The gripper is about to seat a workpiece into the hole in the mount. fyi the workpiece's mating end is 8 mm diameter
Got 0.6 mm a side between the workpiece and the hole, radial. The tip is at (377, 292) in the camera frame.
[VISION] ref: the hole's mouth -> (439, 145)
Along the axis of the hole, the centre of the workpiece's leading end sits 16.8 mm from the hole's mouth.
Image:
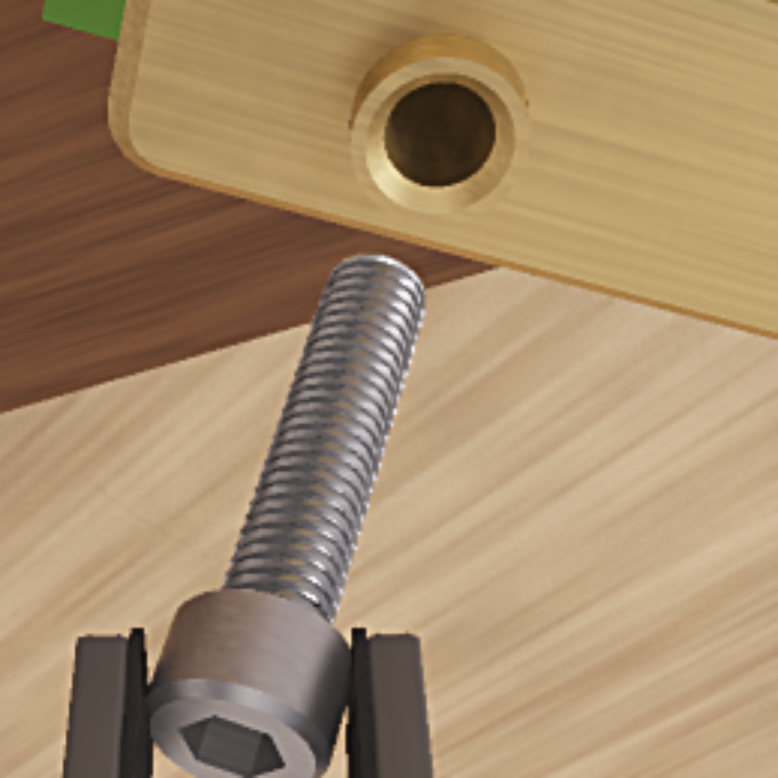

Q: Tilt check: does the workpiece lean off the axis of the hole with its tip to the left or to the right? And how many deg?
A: 12° right

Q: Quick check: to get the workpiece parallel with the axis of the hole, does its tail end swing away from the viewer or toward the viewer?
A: toward

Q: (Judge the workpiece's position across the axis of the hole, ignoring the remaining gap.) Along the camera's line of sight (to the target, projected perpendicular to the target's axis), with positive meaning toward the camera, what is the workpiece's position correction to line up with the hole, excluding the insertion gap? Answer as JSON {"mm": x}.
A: {"mm": 2.1}
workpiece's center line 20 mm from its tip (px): (314, 488)
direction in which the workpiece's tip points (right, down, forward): [0.25, -0.84, 0.49]
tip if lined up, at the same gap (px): (444, 266)
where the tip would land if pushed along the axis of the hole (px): (378, 172)
